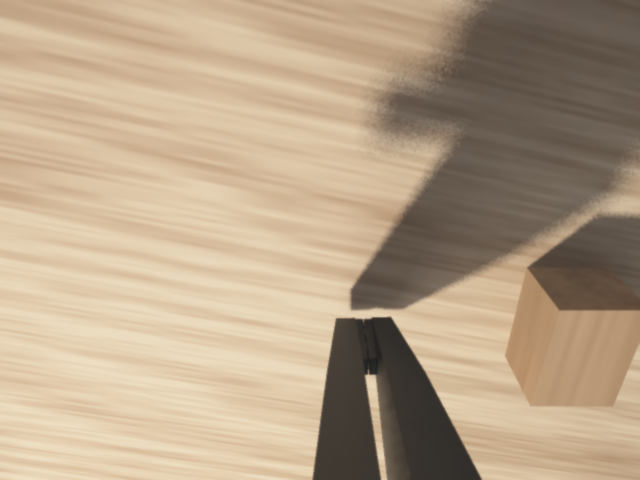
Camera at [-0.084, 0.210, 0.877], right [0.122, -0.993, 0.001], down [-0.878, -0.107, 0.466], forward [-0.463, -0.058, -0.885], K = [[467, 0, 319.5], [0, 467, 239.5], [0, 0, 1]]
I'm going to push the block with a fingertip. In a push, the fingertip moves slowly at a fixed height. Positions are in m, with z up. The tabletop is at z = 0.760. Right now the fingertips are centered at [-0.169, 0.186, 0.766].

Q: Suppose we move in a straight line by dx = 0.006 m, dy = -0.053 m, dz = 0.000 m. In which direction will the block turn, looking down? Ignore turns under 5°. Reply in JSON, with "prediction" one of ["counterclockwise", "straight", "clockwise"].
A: {"prediction": "straight"}

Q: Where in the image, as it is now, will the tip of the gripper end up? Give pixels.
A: [541, 326]

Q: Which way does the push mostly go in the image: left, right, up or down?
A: right
